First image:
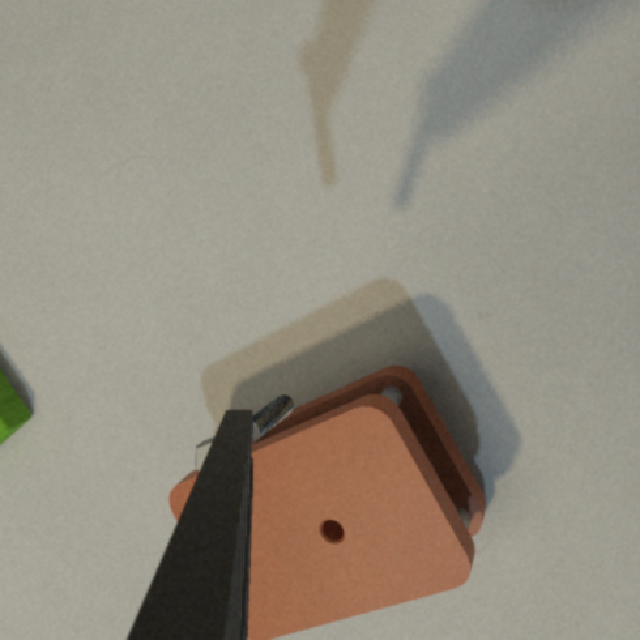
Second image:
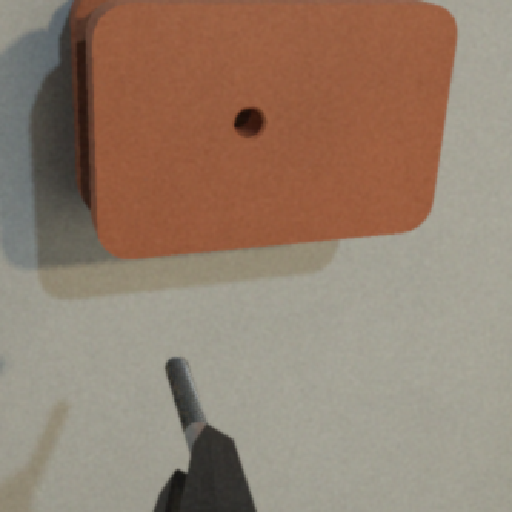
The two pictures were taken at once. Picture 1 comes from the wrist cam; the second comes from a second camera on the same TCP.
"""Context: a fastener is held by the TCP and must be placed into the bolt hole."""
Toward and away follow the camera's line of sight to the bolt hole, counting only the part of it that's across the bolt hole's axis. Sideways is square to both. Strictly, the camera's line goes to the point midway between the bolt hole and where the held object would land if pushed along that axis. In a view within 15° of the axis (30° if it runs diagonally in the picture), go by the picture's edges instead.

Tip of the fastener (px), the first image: (285, 403)
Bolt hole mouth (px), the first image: (332, 531)
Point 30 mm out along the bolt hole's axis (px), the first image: (281, 617)
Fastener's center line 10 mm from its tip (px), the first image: (265, 419)
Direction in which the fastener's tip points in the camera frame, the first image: [0.38, -0.09, 0.92]
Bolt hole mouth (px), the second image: (249, 124)
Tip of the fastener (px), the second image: (176, 365)
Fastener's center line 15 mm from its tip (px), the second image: (194, 424)
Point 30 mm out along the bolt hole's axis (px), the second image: (315, 180)
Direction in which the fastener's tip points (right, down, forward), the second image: [-0.26, -0.46, 0.85]
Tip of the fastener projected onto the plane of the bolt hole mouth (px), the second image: (150, 310)
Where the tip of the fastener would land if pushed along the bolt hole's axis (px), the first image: (318, 370)

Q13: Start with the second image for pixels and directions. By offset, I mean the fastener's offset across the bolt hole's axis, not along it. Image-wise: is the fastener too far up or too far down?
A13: Too far down

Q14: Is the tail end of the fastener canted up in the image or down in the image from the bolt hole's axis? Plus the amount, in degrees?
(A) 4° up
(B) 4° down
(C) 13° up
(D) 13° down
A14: B

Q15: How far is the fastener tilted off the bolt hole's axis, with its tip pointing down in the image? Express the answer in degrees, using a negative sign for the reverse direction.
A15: -4

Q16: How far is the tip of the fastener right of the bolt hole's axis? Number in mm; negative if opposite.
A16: -19.4

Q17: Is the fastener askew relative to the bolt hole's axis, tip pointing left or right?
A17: Right

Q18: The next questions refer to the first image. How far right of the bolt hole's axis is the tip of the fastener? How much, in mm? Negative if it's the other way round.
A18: -23.7

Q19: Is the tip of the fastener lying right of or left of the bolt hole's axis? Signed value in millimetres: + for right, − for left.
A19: -23.7

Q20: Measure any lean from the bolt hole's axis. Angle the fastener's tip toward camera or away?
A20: toward
